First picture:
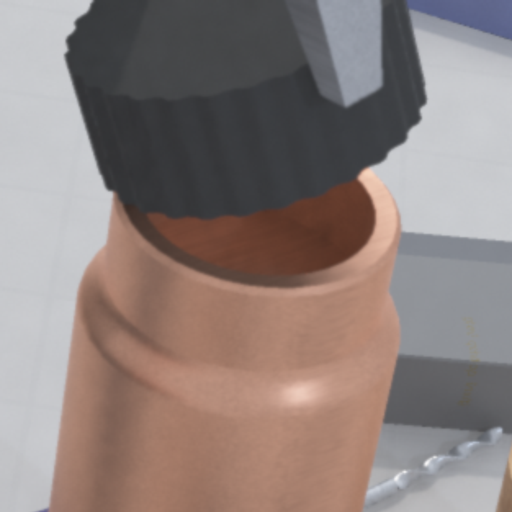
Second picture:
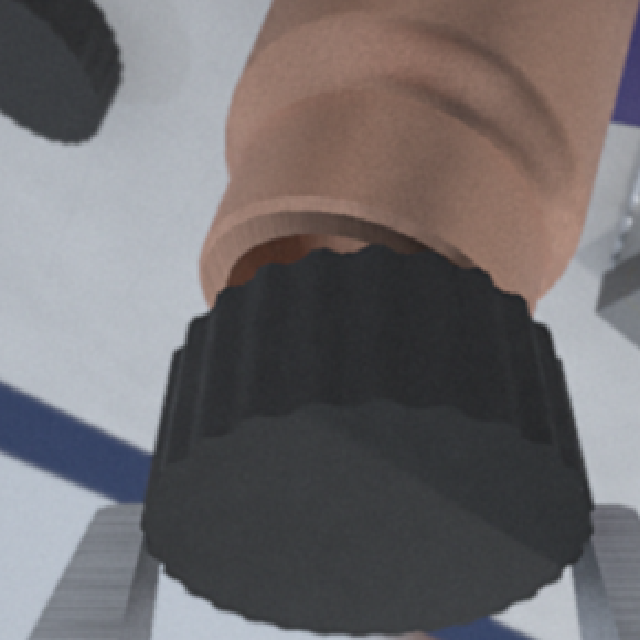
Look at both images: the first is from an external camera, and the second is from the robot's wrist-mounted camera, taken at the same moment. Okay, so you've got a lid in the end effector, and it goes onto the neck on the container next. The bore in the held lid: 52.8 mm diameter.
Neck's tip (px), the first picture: (258, 202)
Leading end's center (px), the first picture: (261, 127)
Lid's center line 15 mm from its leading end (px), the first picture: (241, 53)
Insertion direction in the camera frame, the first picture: [-0.10, 0.75, 0.66]
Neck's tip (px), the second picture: (355, 340)
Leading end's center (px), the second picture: (364, 423)
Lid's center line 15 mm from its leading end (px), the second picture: (365, 504)
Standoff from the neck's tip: 12 mm
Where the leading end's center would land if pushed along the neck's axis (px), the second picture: (385, 354)
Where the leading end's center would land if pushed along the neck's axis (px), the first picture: (251, 185)
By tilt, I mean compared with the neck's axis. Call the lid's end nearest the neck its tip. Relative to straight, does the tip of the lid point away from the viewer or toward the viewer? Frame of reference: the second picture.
away
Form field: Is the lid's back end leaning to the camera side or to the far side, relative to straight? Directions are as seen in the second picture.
The back end leans 18° to the camera side.
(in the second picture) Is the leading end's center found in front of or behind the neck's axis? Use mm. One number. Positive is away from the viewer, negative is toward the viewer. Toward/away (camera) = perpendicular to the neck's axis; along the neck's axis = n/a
1
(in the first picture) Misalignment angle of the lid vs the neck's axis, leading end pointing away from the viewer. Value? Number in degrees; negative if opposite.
-3
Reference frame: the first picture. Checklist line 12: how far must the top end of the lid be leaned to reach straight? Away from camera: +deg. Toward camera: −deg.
-3°
